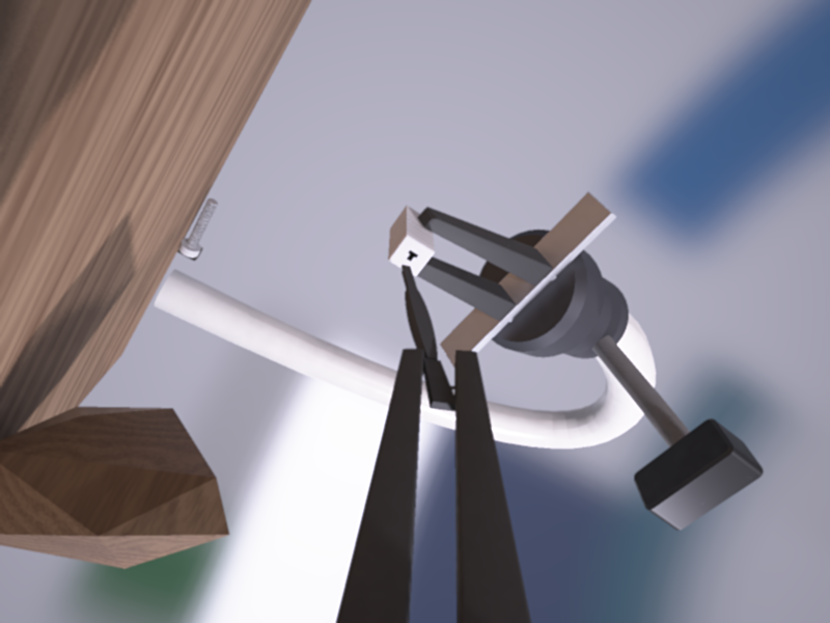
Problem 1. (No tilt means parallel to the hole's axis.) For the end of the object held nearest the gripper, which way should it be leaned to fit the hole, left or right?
left

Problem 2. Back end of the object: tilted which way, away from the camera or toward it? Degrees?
Away from the camera, 6°

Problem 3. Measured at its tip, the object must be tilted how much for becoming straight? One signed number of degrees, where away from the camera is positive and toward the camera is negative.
+6°

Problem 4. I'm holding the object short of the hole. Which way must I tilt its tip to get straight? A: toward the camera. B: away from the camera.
B

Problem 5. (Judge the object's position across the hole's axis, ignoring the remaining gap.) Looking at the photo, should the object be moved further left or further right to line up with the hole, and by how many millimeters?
Further right, 3 mm

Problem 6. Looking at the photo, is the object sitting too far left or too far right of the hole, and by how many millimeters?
Too far left, 3 mm
